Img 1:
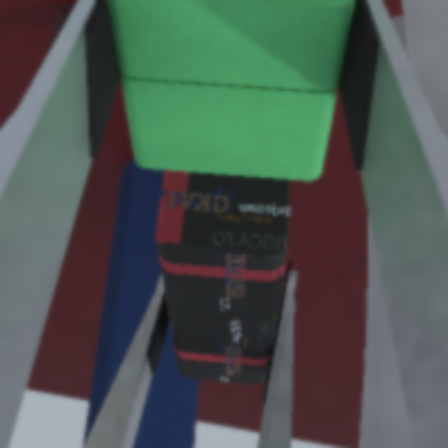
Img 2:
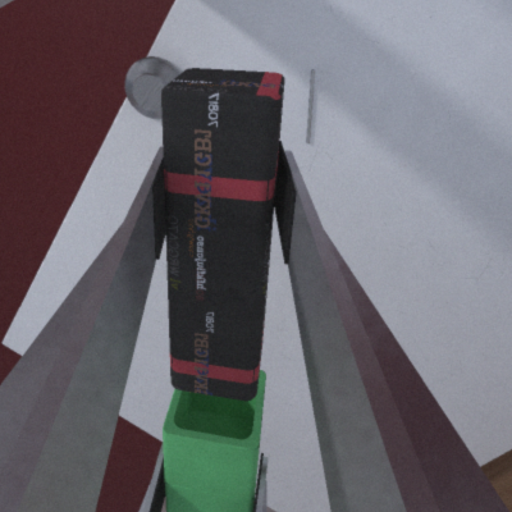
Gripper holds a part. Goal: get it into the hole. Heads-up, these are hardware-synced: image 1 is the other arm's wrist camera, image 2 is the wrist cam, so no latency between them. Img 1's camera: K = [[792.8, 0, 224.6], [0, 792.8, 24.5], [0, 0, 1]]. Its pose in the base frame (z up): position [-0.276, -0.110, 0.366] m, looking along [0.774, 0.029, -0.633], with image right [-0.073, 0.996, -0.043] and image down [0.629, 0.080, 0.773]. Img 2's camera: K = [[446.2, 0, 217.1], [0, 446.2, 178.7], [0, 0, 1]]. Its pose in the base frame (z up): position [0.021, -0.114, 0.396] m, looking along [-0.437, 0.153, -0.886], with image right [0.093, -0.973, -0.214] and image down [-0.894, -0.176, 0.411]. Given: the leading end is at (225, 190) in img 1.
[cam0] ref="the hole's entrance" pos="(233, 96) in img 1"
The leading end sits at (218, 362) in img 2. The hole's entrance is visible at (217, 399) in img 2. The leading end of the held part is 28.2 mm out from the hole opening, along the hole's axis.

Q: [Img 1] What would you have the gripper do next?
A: Shift the part 1.6 mm right and 7.0 mm farther from the camera. Then guide it straight in.
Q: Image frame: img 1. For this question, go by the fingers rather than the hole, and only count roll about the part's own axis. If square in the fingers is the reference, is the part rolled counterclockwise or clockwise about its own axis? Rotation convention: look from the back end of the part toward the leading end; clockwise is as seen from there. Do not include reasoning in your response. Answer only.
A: Clockwise
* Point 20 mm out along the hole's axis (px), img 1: (233, 145)
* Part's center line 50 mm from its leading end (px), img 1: (226, 273)
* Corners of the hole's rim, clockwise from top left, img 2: (189, 363), (258, 374), (251, 441), (171, 426)
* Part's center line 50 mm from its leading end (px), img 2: (222, 246)
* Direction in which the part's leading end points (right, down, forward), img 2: [-0.02, 0.91, 0.42]
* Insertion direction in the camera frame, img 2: [-0.02, 0.91, 0.42]
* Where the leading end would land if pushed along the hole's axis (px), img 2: (217, 415)
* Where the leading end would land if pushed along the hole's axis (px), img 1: (226, 125)
